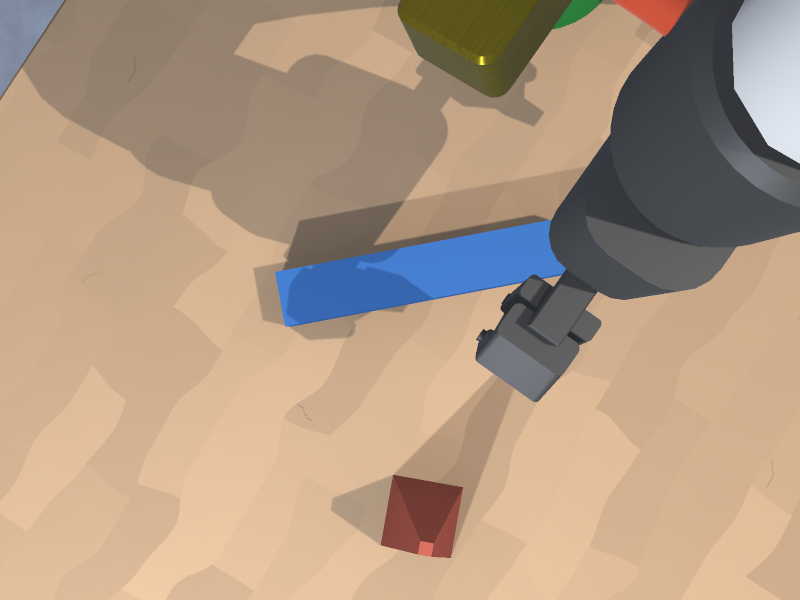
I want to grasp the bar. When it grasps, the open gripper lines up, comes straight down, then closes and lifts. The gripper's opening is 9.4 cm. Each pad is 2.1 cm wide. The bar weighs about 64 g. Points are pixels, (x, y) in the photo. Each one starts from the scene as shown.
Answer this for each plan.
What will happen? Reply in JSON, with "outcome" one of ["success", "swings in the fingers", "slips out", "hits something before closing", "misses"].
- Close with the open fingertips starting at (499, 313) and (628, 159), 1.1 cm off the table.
{"outcome": "slips out"}
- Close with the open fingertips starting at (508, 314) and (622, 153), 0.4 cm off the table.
{"outcome": "slips out"}
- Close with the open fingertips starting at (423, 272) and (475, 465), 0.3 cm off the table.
{"outcome": "hits something before closing"}
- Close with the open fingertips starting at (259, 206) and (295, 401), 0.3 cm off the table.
{"outcome": "success"}
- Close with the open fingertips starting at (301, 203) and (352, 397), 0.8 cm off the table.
{"outcome": "success"}
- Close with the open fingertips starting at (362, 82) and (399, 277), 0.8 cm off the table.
{"outcome": "hits something before closing"}
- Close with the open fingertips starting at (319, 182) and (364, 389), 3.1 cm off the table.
{"outcome": "misses"}
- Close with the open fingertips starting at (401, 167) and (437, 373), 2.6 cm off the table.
{"outcome": "misses"}
